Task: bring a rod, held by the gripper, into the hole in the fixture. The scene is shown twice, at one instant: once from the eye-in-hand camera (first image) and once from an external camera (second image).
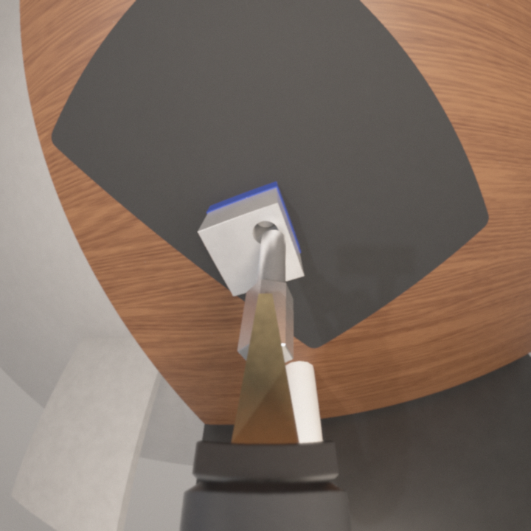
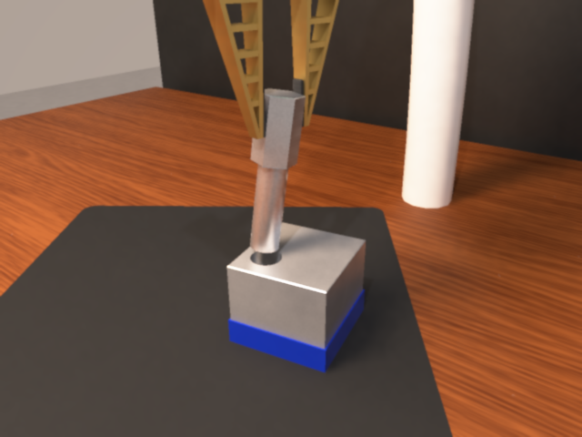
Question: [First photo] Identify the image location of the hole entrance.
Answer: (265,233)
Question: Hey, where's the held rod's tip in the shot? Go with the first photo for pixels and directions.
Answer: (273,239)
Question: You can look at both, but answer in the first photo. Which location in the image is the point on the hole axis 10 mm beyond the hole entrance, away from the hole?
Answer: (265,239)
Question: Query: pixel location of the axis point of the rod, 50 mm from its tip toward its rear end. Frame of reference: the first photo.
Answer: (270,288)
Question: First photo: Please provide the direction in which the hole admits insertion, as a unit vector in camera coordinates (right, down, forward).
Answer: [0.01, -0.55, 0.84]
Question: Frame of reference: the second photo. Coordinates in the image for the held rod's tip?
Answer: (264,247)
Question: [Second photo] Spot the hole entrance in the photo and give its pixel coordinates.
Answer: (266,257)
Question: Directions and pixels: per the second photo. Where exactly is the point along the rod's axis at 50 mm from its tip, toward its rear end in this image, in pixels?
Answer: (272,171)
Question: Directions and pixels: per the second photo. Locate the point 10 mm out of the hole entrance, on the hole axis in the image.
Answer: (265,243)
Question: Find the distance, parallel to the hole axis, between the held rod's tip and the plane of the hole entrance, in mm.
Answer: 3.2 mm
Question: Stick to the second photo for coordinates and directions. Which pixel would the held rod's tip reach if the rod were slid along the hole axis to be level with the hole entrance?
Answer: (264,251)
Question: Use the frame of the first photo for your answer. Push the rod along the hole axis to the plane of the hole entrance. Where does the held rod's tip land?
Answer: (273,237)
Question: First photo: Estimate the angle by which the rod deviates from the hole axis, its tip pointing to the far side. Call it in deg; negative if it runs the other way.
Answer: -7
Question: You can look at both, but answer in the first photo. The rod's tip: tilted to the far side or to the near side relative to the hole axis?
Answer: near side
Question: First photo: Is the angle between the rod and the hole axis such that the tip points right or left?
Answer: right
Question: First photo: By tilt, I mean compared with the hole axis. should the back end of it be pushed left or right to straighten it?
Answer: right
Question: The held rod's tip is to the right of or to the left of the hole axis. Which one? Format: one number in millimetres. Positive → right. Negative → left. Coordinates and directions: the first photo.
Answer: +6.0
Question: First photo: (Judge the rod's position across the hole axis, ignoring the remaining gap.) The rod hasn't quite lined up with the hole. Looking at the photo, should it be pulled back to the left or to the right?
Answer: It should be pulled back to the left.
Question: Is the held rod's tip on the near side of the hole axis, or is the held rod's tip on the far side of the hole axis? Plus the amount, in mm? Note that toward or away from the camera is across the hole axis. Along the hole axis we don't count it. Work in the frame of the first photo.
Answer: far side, 3.9 mm
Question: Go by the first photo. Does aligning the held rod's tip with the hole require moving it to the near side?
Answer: yes
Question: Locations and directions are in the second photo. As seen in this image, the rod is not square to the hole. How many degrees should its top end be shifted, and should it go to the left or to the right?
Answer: 8 degrees, to the left
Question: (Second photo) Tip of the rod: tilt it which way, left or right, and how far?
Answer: 8° to the right
